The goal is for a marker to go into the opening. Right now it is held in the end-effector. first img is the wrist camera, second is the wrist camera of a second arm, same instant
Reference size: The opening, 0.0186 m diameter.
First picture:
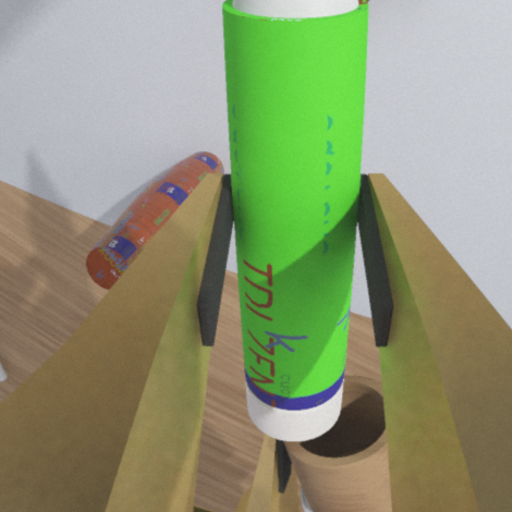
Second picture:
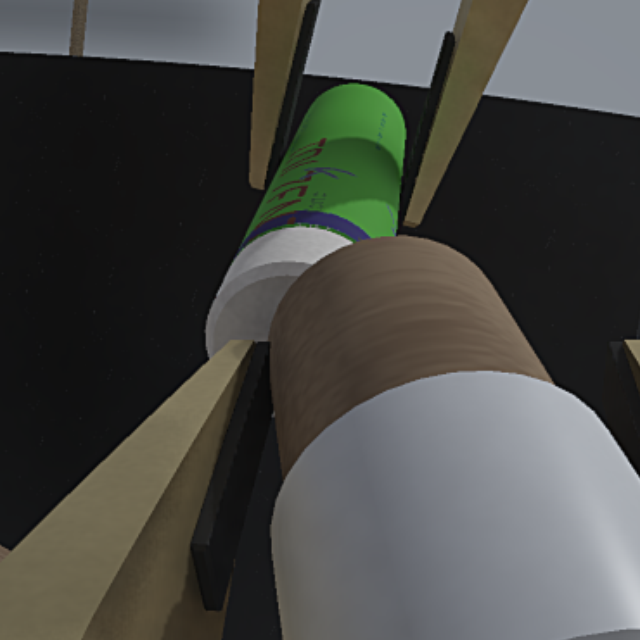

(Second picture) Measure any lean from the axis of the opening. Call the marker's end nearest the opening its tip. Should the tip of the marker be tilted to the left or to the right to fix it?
The tip should be tilted to the right.

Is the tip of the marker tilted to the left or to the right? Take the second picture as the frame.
The tip is tilted to the left.

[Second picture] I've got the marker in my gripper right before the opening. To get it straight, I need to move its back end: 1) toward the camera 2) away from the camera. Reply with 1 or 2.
1

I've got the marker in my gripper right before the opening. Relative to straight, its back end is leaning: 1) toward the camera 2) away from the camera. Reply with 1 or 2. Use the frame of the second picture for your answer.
2
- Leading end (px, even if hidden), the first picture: [294, 406]
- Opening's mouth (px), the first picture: [339, 418]
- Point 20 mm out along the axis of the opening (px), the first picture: [321, 347]
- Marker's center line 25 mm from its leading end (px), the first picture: [295, 316]
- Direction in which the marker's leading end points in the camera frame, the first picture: [0.02, 0.89, 0.45]
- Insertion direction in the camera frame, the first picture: [0.23, 0.89, 0.39]
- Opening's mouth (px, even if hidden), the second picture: [387, 345]
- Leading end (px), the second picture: [293, 349]
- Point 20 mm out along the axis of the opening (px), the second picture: [356, 259]
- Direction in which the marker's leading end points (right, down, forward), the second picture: [0.01, 0.44, -0.90]
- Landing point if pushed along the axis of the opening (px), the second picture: [294, 359]
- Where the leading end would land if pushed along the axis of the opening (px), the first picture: [296, 412]

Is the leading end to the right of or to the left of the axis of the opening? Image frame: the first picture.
Left

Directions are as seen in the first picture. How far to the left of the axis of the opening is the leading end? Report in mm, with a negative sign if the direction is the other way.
8

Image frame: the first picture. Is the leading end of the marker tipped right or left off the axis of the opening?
Left

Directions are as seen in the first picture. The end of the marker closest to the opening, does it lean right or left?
It leans left.
